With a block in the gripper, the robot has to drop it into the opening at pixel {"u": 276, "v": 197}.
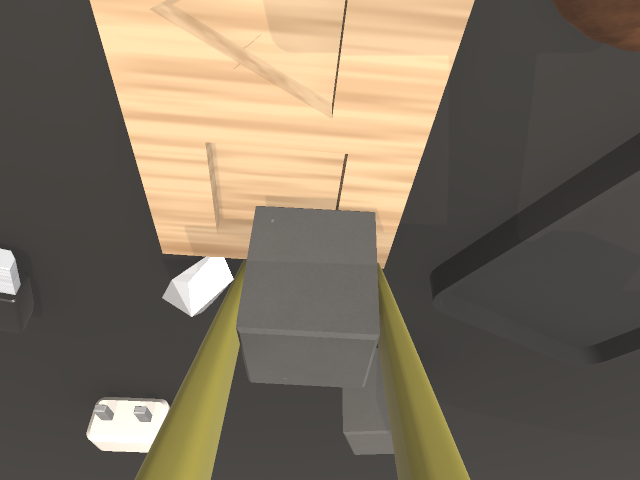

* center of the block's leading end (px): (314, 242)
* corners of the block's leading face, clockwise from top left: (259, 205), (371, 211), (360, 273), (266, 268)
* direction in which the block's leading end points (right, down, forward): [0.04, -0.79, 0.61]
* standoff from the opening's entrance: 1.9 mm
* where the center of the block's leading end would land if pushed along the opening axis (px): (314, 237)

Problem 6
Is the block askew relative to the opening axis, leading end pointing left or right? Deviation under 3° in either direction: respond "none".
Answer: none

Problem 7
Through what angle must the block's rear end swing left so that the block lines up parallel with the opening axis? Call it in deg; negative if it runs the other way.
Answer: -1

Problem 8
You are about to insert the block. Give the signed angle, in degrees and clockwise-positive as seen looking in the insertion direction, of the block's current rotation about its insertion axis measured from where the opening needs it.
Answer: -3°

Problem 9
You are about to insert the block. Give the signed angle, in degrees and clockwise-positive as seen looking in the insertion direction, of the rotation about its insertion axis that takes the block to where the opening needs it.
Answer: +3°

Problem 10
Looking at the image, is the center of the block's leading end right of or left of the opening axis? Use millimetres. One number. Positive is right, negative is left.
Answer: 12.3

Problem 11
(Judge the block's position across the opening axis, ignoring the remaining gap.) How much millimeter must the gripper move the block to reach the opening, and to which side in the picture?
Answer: 12.3 mm to the left

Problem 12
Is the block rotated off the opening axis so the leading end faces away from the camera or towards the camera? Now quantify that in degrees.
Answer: 1° towards

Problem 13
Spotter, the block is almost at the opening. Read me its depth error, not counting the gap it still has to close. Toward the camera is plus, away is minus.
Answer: -17.0 mm
